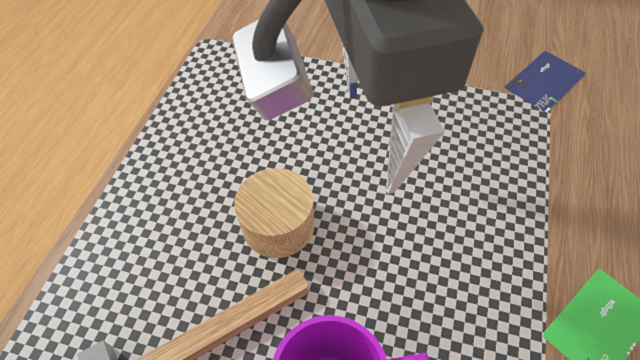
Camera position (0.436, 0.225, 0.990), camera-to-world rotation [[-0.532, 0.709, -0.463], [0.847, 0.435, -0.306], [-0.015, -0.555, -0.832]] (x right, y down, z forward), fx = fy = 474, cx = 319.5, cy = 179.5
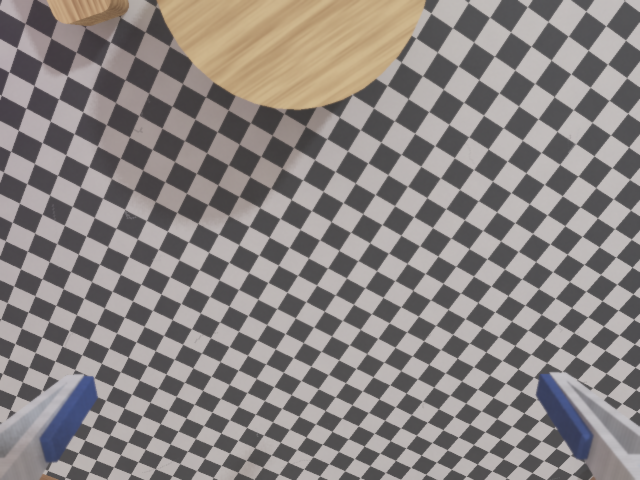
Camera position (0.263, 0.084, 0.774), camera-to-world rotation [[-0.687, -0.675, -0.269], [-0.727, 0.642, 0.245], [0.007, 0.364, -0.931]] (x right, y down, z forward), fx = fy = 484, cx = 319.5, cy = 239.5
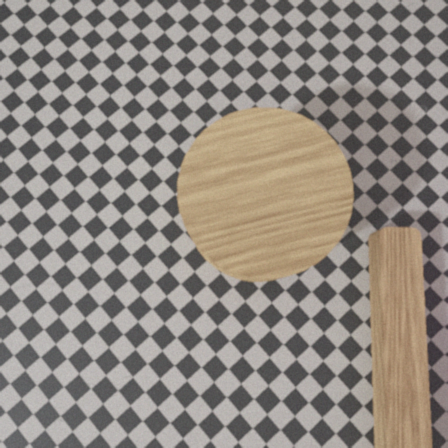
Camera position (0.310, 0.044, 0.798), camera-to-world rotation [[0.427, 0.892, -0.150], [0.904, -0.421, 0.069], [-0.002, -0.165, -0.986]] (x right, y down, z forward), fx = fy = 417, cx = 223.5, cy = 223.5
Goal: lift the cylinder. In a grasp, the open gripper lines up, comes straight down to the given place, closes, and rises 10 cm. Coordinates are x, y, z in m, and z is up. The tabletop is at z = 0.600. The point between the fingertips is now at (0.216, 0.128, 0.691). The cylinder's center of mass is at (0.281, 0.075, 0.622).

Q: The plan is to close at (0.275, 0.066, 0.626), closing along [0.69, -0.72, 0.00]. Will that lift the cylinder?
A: Yes.
